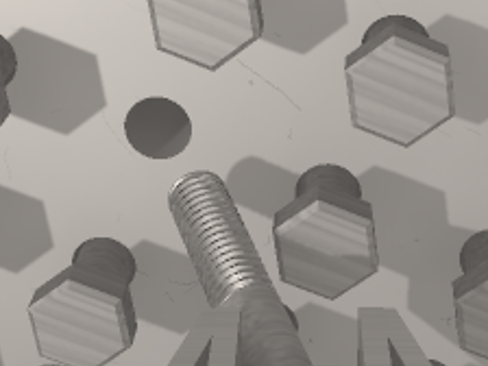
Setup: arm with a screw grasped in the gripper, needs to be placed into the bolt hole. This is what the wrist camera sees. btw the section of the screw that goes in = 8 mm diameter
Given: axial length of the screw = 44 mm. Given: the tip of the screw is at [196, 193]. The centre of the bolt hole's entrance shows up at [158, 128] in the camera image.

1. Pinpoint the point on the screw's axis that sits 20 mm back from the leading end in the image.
[241, 294]
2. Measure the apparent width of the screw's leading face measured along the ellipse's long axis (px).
59
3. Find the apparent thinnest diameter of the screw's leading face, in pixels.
44
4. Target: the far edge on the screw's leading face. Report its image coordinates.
[186, 217]
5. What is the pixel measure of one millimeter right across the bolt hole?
7.4
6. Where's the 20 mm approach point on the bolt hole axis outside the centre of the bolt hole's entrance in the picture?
[133, 191]
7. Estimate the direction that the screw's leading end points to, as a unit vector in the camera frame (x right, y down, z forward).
[-0.33, -0.54, 0.77]
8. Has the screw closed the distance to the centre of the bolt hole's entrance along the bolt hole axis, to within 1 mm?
No
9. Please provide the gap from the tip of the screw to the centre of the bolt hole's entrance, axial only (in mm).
9
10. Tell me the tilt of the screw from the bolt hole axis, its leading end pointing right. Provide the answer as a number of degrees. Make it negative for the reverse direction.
-25
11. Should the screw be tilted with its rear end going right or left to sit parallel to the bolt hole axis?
Left
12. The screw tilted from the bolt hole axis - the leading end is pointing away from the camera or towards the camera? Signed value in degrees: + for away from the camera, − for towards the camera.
-5
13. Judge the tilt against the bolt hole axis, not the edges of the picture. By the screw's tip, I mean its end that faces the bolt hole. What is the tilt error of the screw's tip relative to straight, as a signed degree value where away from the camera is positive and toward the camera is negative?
-5°
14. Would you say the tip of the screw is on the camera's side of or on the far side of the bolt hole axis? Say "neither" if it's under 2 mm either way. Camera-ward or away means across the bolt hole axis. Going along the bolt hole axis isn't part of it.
Far side
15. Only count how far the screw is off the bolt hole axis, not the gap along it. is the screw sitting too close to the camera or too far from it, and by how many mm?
too far from the camera, 3 mm
